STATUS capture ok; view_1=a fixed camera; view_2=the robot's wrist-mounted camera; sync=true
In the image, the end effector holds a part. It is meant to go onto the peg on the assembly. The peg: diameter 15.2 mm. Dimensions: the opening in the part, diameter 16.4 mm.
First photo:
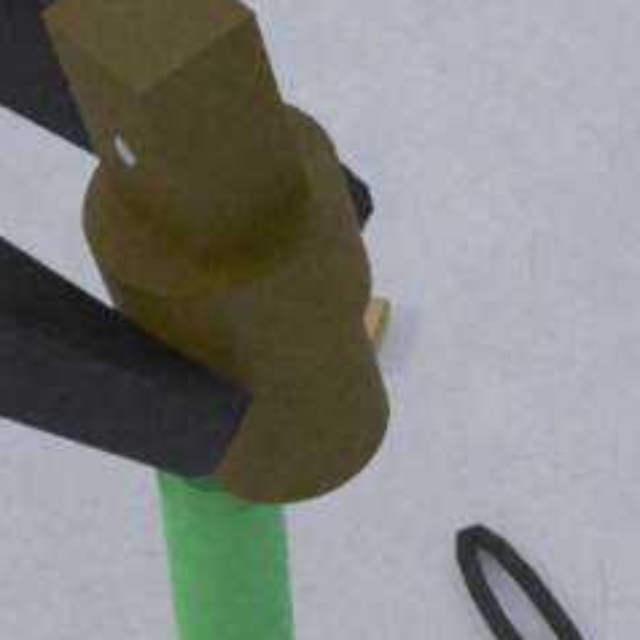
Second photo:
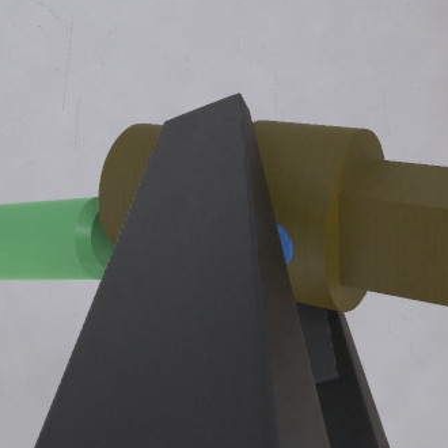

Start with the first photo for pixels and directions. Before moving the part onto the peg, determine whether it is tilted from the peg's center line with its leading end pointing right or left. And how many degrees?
10° right

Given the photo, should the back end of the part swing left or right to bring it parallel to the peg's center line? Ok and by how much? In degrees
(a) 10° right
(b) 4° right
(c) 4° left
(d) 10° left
a

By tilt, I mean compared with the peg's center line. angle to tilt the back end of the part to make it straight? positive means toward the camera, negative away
-5°

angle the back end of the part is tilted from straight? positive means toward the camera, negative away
+5°

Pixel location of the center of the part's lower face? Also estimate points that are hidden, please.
(292, 424)

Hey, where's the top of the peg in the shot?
(217, 457)

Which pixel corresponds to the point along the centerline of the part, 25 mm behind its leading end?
(245, 291)

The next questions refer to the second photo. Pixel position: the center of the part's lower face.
(135, 187)

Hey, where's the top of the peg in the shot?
(110, 237)

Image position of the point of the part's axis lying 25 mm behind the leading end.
(259, 205)

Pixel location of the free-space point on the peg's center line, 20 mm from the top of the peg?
(203, 233)

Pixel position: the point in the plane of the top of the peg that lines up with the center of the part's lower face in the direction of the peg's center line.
(115, 188)

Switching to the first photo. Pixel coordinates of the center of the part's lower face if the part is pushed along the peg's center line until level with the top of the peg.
(294, 450)
